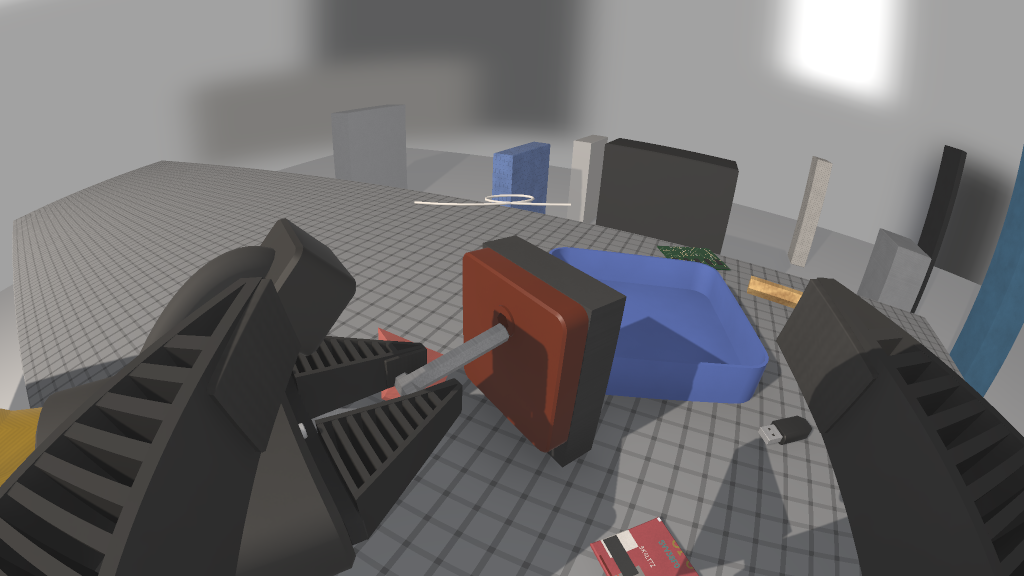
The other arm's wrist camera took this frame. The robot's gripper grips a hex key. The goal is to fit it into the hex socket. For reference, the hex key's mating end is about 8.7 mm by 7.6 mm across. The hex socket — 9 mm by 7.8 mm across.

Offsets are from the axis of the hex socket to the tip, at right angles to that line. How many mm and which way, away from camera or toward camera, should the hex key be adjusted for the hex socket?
4.3 mm away from the camera.
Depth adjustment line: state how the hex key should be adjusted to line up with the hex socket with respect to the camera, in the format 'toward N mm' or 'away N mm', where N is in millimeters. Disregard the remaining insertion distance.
away 4.3 mm
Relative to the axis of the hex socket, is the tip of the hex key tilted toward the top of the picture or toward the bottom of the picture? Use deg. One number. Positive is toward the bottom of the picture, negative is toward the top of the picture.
-9.3
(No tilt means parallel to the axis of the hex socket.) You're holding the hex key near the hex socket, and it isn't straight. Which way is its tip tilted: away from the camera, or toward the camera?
toward
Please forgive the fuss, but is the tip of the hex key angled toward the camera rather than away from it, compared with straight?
Yes
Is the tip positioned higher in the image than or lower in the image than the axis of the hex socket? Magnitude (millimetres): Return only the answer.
4.3 mm lower
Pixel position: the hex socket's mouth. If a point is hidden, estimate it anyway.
[502, 321]
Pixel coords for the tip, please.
[504, 331]
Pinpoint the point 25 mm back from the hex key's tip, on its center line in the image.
[456, 358]
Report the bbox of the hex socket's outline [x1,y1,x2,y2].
[497, 312, 508, 330]
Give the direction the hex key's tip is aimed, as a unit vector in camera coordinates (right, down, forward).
[0.82, -0.44, 0.37]
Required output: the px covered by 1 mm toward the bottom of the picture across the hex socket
2.2
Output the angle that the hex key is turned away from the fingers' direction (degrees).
18.1
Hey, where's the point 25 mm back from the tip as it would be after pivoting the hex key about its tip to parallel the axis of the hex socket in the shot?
[455, 349]
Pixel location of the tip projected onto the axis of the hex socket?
[497, 323]
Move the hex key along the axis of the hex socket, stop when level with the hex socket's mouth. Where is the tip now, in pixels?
[510, 329]
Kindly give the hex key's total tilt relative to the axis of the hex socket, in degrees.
14.3
